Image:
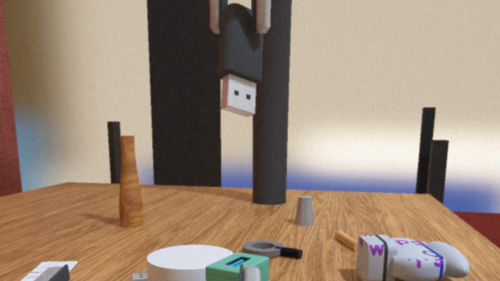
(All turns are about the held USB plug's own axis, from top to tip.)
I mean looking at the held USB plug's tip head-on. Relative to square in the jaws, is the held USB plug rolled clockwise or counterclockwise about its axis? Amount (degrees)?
counterclockwise, 29°
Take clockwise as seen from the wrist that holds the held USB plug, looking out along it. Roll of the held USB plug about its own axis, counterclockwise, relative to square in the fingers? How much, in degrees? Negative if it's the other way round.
-29
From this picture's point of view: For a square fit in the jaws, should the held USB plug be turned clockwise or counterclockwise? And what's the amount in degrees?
clockwise, 29°
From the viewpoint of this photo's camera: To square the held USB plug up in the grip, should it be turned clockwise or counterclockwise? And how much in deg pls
clockwise, 29°
